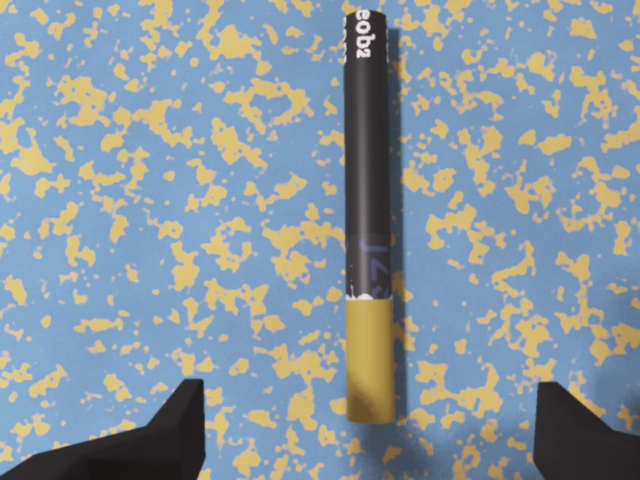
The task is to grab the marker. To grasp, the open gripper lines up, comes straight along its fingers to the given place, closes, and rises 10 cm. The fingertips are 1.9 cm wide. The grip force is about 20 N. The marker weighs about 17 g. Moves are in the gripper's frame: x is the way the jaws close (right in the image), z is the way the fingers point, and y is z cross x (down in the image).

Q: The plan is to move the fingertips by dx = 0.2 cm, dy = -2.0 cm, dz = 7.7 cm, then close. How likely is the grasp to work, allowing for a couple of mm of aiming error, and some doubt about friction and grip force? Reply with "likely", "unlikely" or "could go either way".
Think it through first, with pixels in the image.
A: Open fingertips: [252, 264] and [467, 265]
Their height above the table: 1.1 cm
Way in: clear.
The fingers overlap it by 0.8 cm from their tips.
Width at the pads: 1.5 cm
Once gripped, the pads press on it about 5° from head-on.
Weight: about 17 g
Center of mass: [367, 214]
The pads can hold that.
Answer: likely
